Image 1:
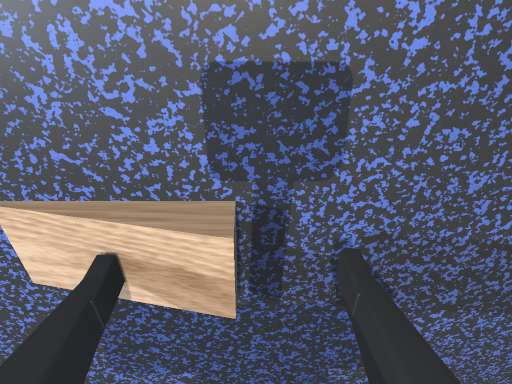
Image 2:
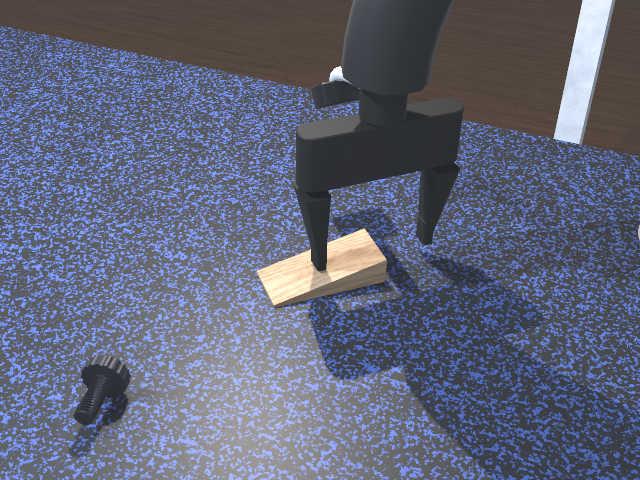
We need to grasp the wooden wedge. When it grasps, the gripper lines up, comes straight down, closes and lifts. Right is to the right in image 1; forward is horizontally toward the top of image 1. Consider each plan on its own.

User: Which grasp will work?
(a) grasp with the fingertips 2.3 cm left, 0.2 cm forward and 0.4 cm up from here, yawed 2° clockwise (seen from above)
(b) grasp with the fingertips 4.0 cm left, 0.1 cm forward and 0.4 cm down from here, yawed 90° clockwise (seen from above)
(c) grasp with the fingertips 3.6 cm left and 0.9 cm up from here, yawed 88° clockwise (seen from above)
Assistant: (b)

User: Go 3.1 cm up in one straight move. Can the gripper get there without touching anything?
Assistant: Yes

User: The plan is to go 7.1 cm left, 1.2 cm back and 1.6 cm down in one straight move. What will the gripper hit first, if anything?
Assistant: The wooden wedge
